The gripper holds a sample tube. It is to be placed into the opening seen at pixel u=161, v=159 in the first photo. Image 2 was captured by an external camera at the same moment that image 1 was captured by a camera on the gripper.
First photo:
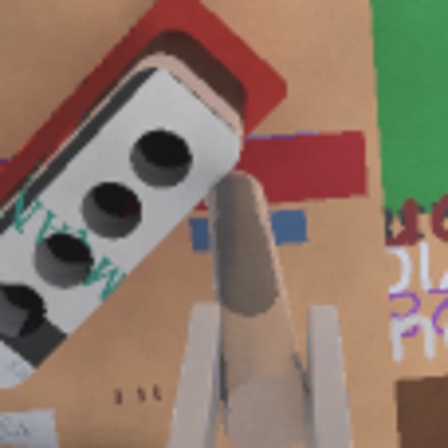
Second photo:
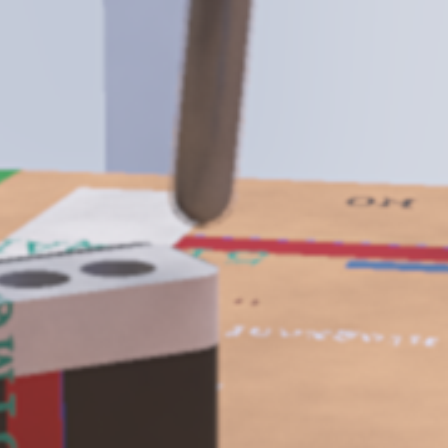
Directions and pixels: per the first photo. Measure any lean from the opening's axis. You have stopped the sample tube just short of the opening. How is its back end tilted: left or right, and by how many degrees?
Right, 5°
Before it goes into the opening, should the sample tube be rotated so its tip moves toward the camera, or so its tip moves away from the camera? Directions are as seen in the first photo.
It should be rotated so its tip moves toward the camera.
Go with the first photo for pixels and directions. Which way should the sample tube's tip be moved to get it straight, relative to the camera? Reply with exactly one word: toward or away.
toward
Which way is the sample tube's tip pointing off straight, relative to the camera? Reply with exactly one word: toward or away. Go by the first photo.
away
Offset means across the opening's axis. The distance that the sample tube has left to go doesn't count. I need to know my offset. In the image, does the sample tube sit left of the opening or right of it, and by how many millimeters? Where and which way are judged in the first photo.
Right of it, 17 mm
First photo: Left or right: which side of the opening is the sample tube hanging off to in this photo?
right
